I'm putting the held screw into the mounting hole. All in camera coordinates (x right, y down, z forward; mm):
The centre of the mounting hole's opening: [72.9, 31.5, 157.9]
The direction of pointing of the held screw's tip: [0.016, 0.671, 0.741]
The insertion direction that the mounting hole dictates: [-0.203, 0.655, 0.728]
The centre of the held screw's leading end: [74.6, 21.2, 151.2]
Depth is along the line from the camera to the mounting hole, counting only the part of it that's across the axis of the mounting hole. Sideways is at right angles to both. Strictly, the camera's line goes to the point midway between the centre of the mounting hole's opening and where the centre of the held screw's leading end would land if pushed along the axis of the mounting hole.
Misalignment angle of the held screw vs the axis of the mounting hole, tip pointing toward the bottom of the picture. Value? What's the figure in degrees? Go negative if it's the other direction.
+8.3
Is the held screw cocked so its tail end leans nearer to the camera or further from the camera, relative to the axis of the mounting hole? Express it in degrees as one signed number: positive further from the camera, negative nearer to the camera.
-9.6
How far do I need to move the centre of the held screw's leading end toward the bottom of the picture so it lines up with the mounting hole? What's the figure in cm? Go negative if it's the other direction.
+0.3
